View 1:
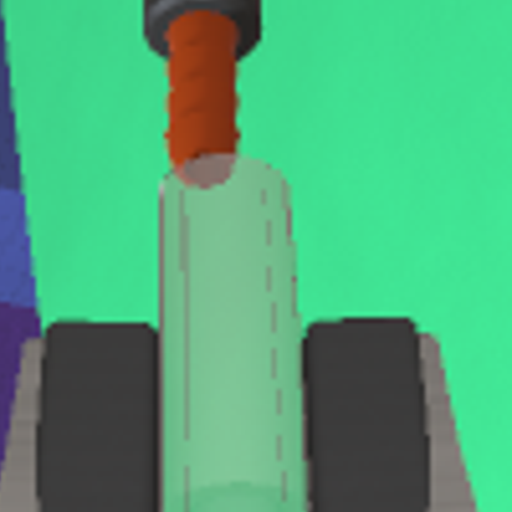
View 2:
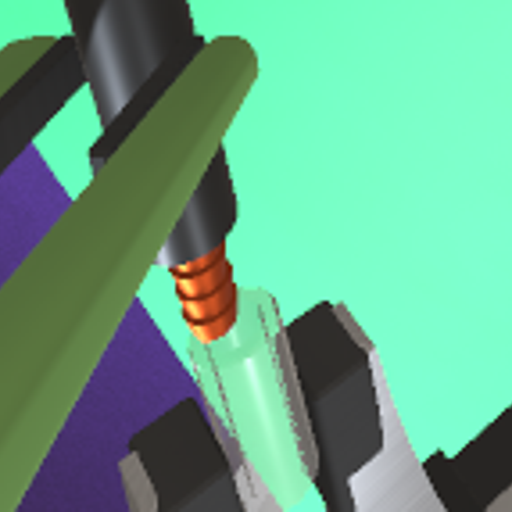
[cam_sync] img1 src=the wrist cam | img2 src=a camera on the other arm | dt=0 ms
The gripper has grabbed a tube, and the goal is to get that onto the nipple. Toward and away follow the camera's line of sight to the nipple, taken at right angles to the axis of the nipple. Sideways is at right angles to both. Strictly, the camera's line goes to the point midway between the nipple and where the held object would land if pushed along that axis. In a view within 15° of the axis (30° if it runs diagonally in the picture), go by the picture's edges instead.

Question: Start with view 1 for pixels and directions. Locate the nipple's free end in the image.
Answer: (202, 170)
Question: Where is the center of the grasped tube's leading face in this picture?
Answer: (223, 191)
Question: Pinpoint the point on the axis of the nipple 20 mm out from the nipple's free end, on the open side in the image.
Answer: (203, 407)
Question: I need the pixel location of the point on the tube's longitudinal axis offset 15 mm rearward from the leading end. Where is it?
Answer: (230, 368)
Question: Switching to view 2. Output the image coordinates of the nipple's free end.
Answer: (215, 322)
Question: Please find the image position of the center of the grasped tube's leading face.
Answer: (233, 325)
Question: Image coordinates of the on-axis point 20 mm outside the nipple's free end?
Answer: (249, 443)
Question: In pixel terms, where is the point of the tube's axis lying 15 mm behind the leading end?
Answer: (259, 414)
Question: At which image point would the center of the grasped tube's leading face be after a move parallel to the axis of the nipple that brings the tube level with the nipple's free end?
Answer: (229, 312)
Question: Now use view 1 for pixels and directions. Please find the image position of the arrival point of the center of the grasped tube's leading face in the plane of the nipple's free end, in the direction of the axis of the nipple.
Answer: (223, 170)
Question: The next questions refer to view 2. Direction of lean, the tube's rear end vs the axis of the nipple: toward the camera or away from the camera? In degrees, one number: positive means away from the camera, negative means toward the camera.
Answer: 0.2
